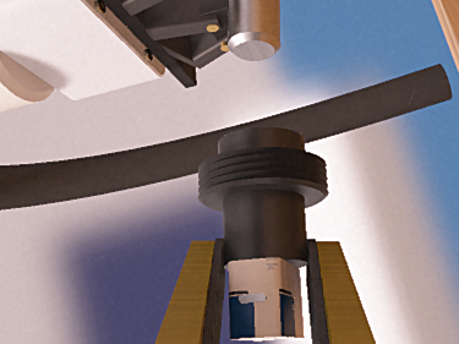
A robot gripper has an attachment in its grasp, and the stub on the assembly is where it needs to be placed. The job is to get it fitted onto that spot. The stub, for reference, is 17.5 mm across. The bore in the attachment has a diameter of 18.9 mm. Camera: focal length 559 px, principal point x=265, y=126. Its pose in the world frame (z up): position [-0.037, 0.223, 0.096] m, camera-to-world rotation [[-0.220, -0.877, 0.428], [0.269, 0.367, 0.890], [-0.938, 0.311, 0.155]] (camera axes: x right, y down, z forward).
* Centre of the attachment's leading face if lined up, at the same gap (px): x=253, y=149
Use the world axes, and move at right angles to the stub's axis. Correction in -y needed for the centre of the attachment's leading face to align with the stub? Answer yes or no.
No
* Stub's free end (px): x=254, y=51
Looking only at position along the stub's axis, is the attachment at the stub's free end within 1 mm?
No
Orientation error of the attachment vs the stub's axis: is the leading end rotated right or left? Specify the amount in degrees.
2° left
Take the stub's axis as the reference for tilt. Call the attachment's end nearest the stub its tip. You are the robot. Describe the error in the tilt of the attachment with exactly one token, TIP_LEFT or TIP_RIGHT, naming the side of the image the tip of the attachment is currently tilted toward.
TIP_LEFT
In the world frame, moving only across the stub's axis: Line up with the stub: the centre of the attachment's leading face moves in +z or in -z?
+z
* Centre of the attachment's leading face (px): x=261, y=142
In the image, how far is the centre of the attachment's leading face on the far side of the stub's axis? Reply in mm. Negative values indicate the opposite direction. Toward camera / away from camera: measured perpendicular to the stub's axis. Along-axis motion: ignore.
-6.4
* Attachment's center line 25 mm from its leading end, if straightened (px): x=261, y=227
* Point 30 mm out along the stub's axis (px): x=253, y=136
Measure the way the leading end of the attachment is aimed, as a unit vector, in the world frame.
[0.98, -0.01, -0.19]
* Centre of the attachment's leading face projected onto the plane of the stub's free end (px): x=261, y=41
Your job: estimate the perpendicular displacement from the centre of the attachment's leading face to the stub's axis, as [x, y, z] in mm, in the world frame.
[1.0, 5.4, 4.1]
